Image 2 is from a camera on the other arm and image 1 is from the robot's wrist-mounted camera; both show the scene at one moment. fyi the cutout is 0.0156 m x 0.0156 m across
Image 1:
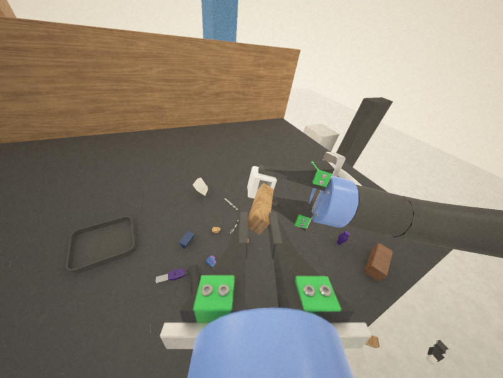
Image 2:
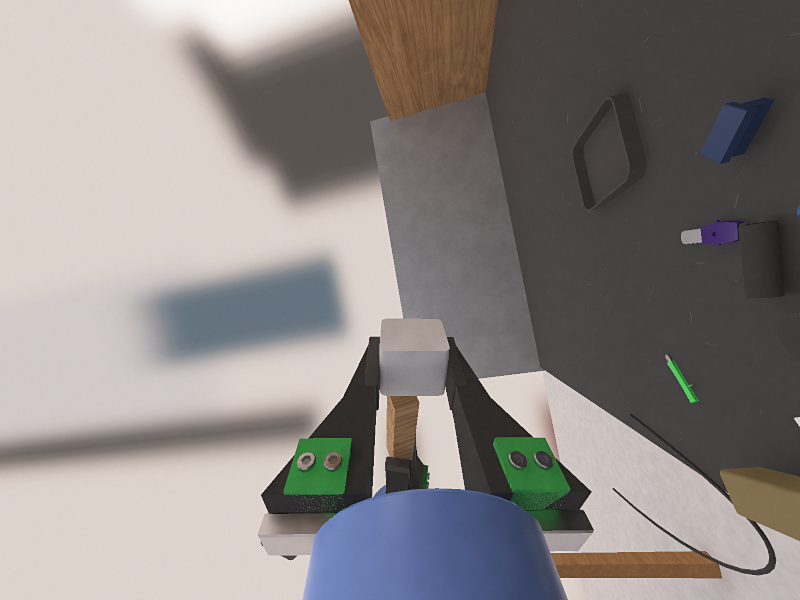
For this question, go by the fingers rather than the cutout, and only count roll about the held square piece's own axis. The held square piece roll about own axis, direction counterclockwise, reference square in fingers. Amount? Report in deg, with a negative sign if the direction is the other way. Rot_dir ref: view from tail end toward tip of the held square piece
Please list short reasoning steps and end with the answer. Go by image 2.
Across its tip, its midline runs from [390, 398] to [414, 391]
Square in the fingers, that would run from [390, 392] to [415, 397]
So it's rolled about 30° clockwise
=> -30
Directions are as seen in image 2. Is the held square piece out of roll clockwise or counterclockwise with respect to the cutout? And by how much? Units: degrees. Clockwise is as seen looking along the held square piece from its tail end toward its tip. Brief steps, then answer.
Across its tip, its midline runs from [390, 398] to [414, 391]
Matched to the cutout, that would run from [390, 395] to [415, 395]
So it's rolled about 19° clockwise
=> Clockwise, 19°
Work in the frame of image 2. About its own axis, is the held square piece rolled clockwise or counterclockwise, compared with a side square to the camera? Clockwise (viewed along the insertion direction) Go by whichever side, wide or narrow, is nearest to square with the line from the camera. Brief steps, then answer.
Across its tip, its midline runs from [390, 398] to [414, 391]
Square to the camera, that would run from [390, 394] to [415, 396]
So it's rolled about 23° clockwise
=> Clockwise
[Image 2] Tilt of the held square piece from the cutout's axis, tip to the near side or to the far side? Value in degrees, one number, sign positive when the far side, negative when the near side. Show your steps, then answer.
Tip at [402, 395]
50 mm back along its center line: [400, 439]
If it were straight, that would be at [400, 453]
The difference has a component of 13.3 px to the far side
At about 1.36 px/mm, that's 13.3 / 1.36 = 9.8 mm
Its tail end leans asin(9.8 / 50) = 11° that way, so its tip points to the near side
=> -11
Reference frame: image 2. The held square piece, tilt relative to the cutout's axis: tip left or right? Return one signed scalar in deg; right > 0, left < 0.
1
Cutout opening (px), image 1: [264, 186]
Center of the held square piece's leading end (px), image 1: [265, 190]
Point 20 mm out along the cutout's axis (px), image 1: [266, 194]
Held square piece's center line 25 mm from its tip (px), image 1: [262, 200]
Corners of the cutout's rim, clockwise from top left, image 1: [259, 179], [272, 182], [268, 193], [256, 190]
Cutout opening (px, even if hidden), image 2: [403, 381]
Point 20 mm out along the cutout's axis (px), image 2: [402, 408]
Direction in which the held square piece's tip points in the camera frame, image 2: [0.03, -0.80, -0.60]
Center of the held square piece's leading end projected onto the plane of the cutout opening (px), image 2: [403, 381]
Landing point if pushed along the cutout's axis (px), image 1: [264, 186]
